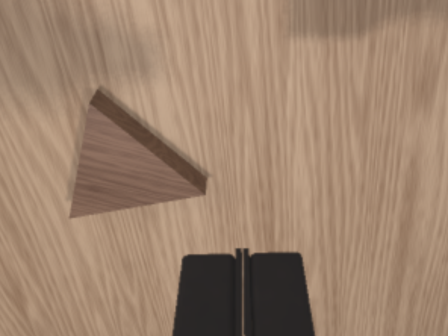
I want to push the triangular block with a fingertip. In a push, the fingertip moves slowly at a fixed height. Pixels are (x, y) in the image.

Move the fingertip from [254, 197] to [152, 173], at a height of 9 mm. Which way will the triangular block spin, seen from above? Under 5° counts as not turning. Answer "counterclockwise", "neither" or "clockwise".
neither
